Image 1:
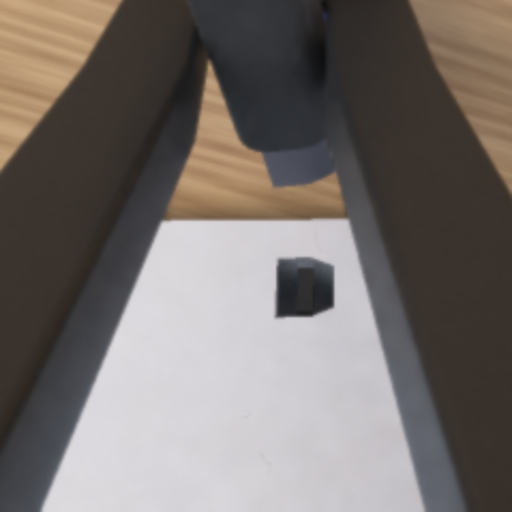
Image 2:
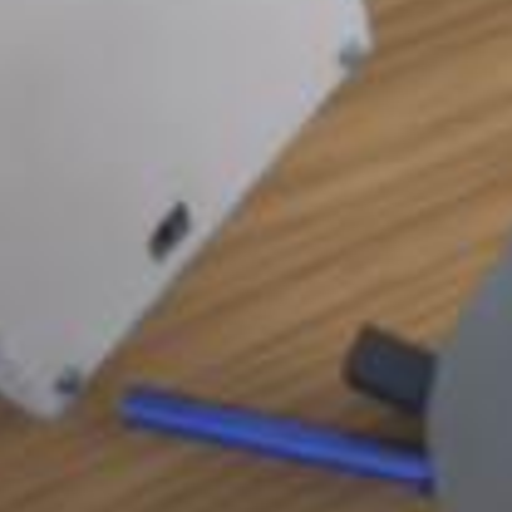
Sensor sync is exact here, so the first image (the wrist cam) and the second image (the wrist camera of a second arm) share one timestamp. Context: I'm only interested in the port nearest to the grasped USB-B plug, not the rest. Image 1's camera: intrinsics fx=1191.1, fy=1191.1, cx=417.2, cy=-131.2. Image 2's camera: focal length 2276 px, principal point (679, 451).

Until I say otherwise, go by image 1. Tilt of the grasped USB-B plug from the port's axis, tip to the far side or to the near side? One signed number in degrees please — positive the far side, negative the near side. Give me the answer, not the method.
0
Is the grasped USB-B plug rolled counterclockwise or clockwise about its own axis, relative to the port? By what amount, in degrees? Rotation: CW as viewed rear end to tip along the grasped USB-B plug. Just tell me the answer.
1° counterclockwise
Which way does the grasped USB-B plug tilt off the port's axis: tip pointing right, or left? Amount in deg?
9° right
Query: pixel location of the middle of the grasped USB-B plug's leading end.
(305, 156)
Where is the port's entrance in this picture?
(305, 286)
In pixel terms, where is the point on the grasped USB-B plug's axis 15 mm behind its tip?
(282, 83)
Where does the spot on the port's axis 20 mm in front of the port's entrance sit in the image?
(305, 210)
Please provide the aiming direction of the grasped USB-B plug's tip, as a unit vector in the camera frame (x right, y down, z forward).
[0.10, 0.71, 0.70]
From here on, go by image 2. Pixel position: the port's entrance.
(169, 234)
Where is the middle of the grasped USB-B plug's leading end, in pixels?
(354, 355)
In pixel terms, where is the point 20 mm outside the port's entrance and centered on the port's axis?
(284, 309)
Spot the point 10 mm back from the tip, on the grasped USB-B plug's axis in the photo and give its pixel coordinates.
(420, 384)
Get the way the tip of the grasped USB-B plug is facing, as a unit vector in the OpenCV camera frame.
[-0.91, -0.40, 0.13]
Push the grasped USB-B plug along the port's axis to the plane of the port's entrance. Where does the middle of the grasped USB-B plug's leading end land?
(169, 235)
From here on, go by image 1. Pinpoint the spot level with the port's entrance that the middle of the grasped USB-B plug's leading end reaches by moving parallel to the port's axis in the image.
(305, 284)
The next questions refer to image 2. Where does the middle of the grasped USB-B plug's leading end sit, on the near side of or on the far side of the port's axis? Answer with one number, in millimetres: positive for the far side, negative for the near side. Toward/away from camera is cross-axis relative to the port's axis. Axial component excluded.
0.3
